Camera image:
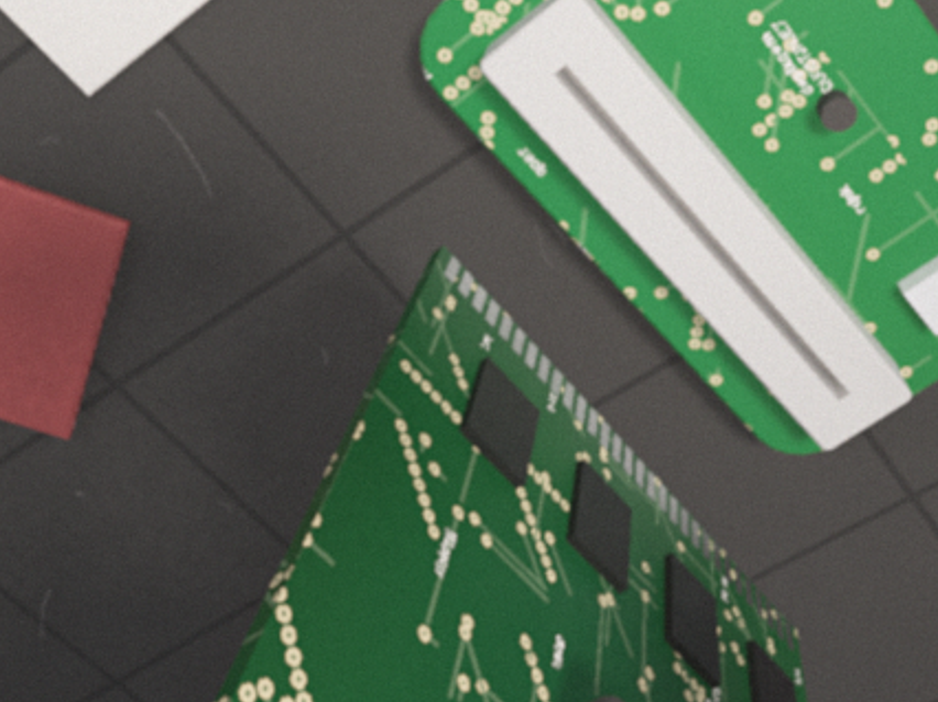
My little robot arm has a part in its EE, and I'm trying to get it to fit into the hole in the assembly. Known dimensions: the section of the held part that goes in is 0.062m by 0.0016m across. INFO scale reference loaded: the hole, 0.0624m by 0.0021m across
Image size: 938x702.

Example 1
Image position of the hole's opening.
(712, 245)

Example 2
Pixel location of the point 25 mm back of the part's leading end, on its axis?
(617, 661)

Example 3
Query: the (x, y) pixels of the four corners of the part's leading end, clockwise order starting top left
(439, 260), (451, 251), (791, 624), (779, 630)

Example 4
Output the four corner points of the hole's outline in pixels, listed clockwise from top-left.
(556, 77), (569, 67), (848, 390), (836, 398)

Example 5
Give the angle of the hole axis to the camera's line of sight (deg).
29°

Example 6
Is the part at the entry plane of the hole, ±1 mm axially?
no

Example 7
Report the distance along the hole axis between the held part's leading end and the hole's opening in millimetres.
28.5 mm

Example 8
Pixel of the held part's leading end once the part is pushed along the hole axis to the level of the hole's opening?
(623, 313)

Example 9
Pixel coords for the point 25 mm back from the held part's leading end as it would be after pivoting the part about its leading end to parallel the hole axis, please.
(637, 661)

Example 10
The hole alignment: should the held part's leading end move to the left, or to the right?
right

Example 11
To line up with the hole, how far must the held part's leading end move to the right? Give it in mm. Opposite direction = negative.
13.0

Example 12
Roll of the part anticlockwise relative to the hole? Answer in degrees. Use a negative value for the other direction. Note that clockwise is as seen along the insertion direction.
-1

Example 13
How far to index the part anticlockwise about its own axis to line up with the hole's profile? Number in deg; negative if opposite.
1

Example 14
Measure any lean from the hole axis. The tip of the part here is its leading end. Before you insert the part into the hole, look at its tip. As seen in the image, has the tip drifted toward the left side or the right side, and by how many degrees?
The right side, 4 degrees

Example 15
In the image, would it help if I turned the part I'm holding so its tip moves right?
No

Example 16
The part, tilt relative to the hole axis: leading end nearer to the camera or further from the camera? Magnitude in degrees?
further, 1°

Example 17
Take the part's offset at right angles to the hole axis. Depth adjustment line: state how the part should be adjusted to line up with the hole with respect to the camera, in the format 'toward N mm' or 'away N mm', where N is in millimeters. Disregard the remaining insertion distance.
toward 8.6 mm

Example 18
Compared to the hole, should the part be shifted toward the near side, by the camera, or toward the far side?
Toward the near side, 8.6 mm.
